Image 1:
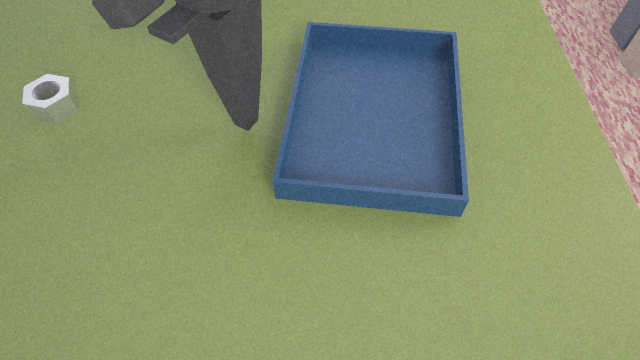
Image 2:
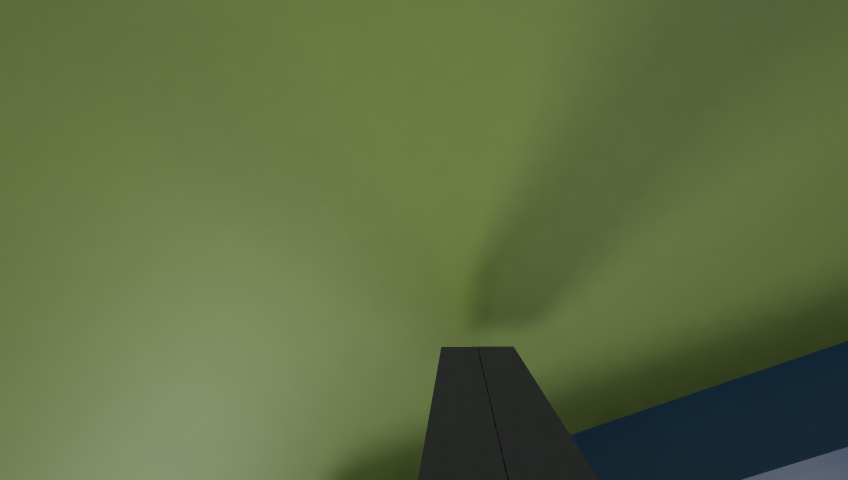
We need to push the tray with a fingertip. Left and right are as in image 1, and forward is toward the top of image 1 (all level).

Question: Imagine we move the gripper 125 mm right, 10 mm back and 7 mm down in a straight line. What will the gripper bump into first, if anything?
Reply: The tray
